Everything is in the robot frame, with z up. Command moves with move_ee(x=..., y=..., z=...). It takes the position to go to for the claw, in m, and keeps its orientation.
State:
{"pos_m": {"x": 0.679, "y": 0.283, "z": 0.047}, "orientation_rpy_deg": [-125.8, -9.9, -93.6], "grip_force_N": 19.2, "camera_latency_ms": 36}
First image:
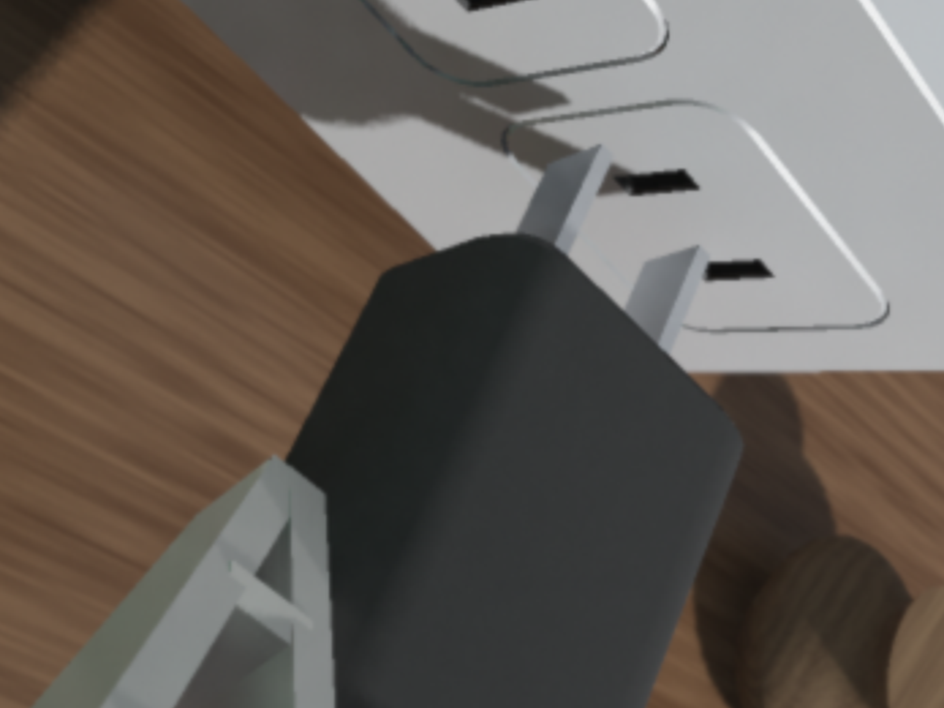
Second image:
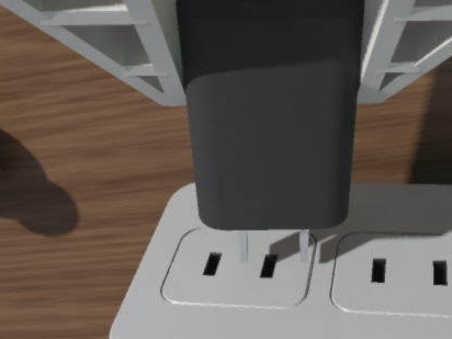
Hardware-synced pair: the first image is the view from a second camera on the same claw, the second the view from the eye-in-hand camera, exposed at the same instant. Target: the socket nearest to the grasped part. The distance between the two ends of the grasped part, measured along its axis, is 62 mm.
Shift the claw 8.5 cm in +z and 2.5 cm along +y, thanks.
move_ee(x=0.679, y=0.308, z=0.132)
